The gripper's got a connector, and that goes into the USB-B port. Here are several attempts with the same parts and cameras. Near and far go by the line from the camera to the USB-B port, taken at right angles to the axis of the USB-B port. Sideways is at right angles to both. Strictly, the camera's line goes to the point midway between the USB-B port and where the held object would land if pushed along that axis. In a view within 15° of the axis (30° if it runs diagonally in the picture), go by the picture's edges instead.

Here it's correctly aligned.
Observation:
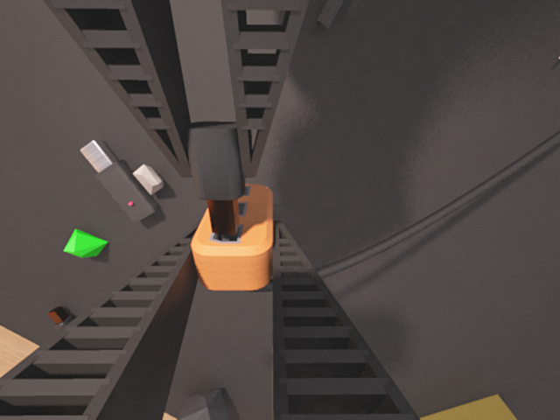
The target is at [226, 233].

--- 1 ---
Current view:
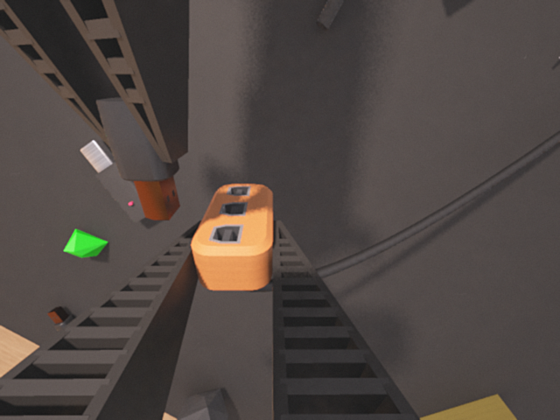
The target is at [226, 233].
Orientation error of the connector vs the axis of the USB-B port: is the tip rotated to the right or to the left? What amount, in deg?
0°

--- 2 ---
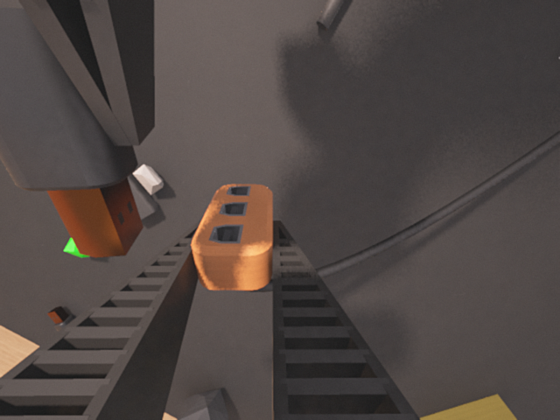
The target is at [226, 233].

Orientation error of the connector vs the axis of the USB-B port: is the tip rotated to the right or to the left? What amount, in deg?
left, 1°

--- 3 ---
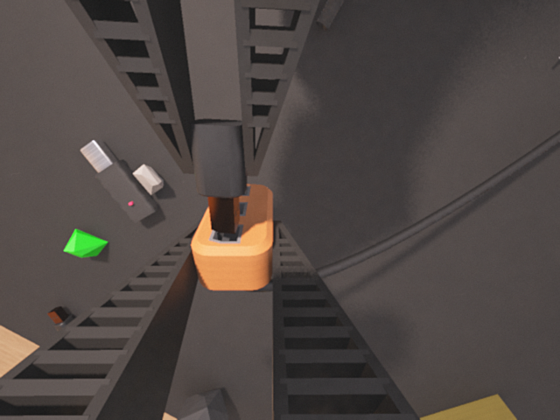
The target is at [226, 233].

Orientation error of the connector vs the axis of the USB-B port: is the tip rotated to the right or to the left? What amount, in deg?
left, 2°

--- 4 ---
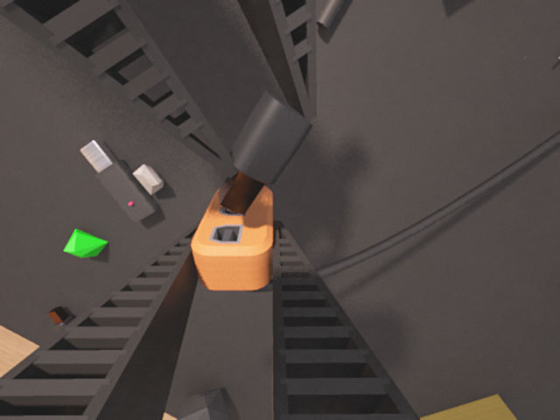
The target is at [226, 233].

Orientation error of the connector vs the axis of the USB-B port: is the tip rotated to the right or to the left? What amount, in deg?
left, 32°

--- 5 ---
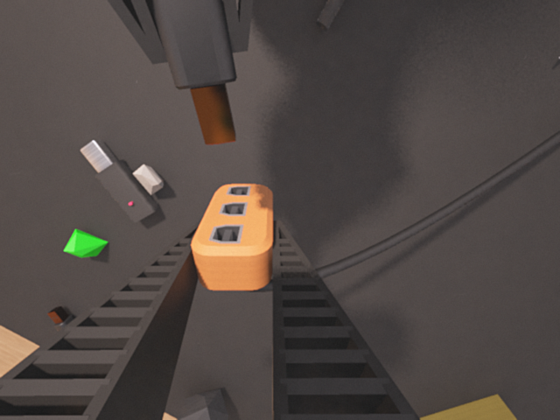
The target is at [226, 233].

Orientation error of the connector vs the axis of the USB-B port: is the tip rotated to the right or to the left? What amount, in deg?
right, 8°

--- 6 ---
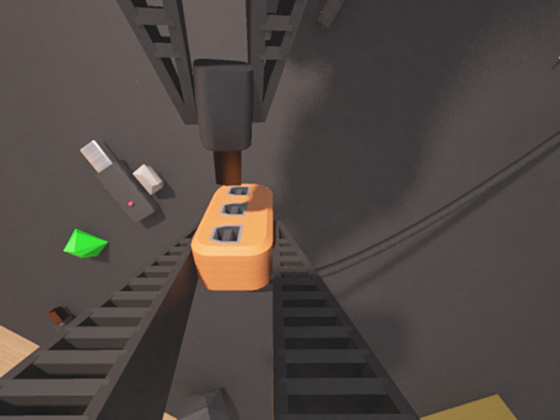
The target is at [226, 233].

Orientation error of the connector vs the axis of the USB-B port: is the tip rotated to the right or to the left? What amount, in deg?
left, 2°

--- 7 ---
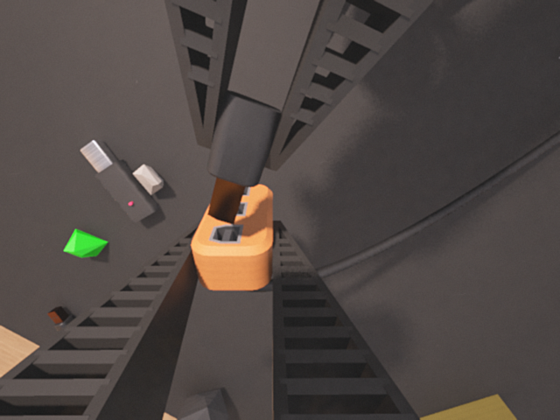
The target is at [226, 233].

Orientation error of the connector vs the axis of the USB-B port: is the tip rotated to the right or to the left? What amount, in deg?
left, 19°
